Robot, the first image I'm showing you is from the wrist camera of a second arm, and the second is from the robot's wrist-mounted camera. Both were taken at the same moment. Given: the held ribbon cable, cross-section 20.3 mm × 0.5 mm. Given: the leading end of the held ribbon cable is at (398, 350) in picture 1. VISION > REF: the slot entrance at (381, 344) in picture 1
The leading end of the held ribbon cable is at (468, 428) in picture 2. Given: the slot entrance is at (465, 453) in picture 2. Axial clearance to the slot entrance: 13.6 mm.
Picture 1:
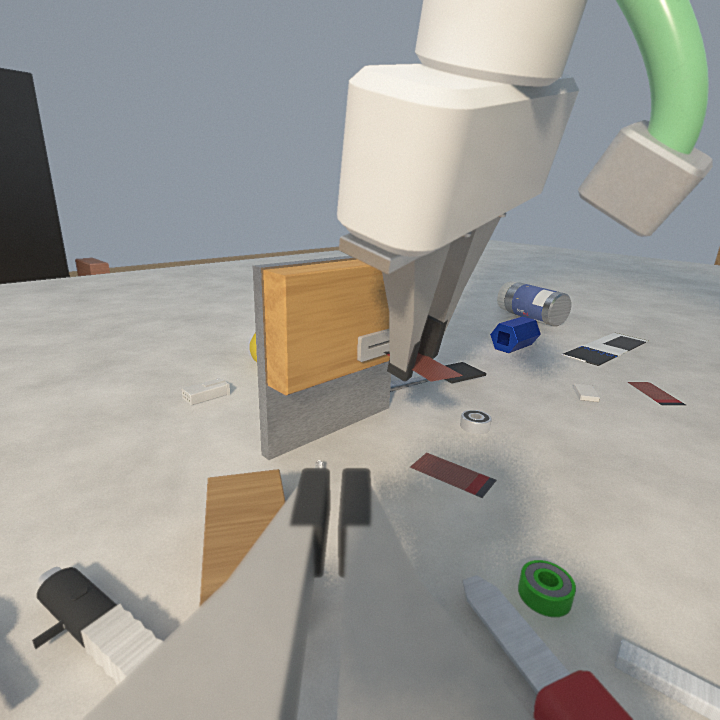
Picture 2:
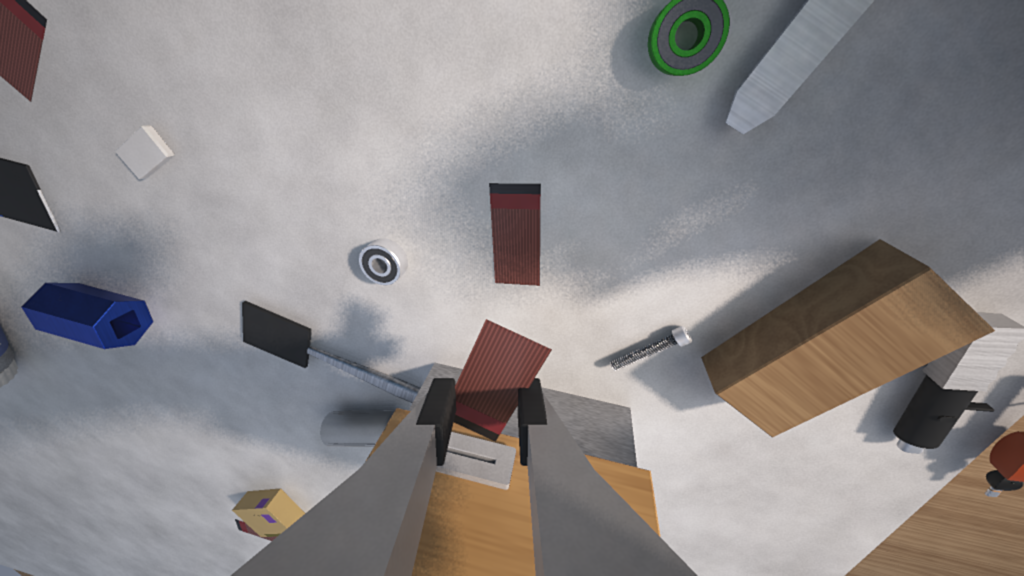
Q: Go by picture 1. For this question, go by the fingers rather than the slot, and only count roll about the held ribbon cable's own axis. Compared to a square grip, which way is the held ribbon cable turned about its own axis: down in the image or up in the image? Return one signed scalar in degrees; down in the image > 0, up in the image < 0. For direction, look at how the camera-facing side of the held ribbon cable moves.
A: -13

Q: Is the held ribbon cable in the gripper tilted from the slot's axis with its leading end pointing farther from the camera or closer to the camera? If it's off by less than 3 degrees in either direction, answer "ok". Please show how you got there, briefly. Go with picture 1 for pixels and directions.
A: If it were straight, the held ribbon cable would be seen about 53° from end-on
It's seen about 40° from end-on
Its rear end leans 53 - 40 = 13° closer to the camera, so its leading end points farther from the camera
=> Farther

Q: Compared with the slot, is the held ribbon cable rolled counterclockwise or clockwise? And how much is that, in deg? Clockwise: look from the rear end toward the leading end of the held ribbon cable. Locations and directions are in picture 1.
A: 1 degree clockwise

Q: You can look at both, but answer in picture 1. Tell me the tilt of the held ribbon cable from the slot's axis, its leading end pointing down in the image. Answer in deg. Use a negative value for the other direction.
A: -7
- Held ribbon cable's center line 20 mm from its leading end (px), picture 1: (418, 361)
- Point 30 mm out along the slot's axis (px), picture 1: (420, 357)
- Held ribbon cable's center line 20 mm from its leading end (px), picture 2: (488, 390)
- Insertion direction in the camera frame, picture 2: [-0.11, 0.85, 0.51]
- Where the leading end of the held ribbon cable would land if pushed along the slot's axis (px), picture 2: (466, 453)
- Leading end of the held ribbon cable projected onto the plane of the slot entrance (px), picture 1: (381, 344)

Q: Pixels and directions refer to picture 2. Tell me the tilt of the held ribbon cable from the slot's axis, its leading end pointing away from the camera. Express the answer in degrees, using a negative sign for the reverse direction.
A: 2
